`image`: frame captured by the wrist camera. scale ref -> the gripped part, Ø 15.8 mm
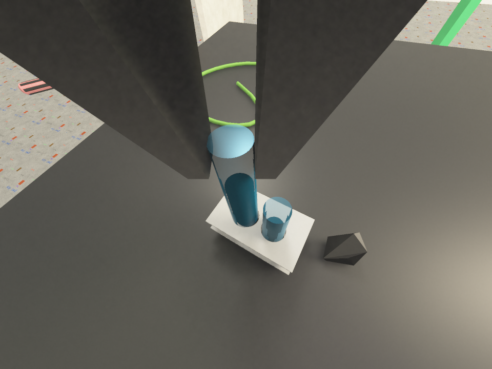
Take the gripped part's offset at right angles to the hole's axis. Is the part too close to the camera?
Yes.

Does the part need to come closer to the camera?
No.

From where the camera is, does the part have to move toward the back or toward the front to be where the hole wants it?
back

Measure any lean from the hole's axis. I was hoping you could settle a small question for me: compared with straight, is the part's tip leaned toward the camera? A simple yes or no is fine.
Yes

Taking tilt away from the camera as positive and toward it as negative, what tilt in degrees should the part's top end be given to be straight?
-2°

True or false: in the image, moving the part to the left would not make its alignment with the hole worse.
False

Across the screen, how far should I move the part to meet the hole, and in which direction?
1.4 mm to the right
